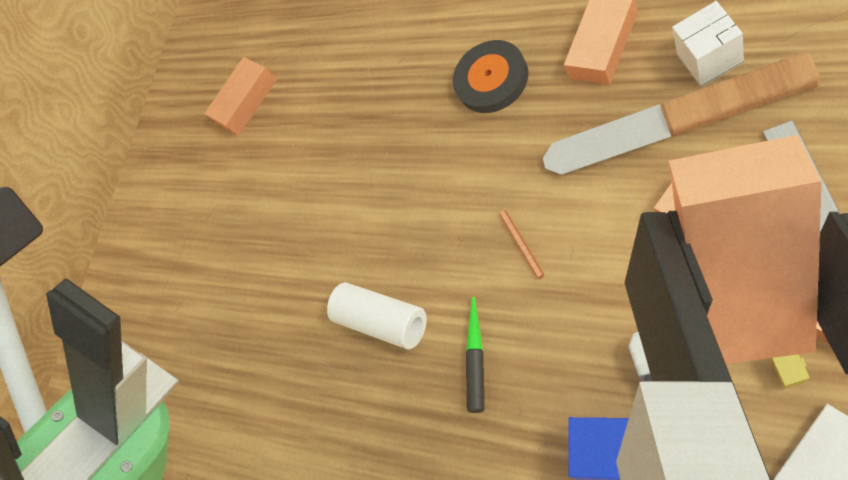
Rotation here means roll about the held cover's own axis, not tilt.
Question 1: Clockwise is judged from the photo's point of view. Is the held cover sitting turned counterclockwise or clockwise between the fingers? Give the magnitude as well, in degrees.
Counterclockwise, 18°
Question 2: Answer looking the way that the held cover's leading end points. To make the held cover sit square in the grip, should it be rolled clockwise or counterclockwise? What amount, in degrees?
Clockwise, 18°
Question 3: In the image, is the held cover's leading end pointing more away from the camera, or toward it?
Away
